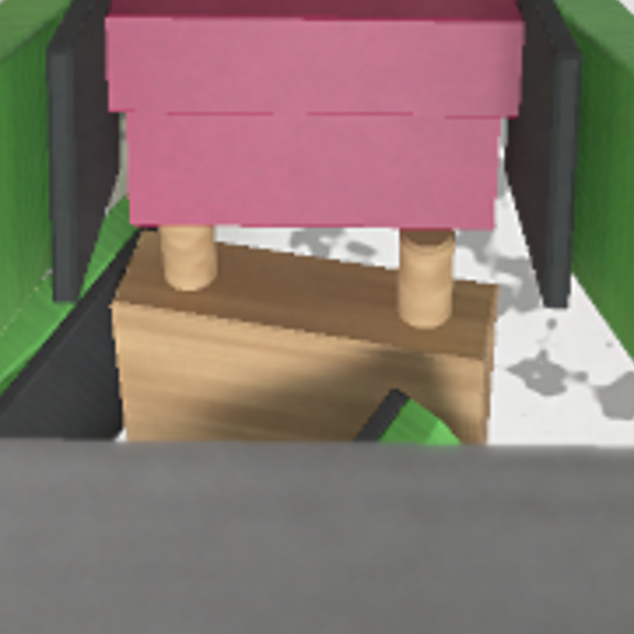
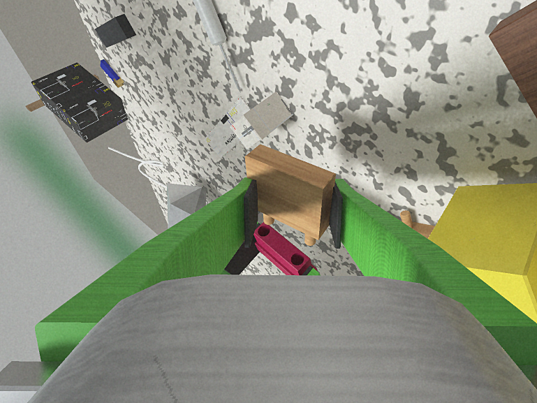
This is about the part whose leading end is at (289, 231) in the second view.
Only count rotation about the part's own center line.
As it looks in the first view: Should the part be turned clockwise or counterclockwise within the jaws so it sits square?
clockwise
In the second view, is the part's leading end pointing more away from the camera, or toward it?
away
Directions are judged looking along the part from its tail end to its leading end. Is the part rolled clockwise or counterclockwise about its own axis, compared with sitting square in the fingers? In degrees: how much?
32° clockwise
